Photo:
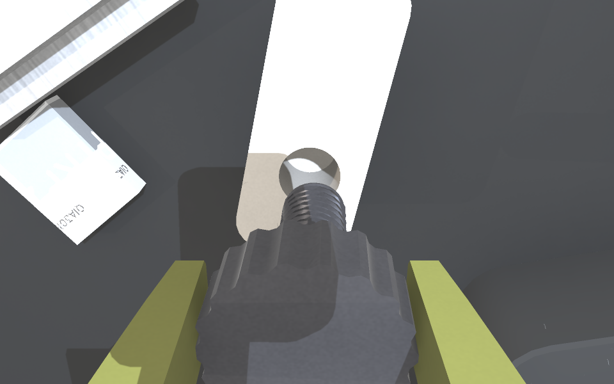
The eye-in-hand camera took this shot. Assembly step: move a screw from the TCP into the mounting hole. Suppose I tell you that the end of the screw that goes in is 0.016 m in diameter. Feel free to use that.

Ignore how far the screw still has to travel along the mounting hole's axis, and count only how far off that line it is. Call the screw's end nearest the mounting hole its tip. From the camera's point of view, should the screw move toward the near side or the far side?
Toward the near side.
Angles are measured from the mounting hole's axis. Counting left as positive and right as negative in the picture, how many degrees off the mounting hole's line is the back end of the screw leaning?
1.8°
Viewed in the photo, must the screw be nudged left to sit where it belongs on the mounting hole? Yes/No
Yes
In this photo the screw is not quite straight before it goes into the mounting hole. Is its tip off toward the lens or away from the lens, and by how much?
Toward the lens, 4.9°
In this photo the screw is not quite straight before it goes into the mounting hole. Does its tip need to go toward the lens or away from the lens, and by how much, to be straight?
Away from the lens, 4.9°
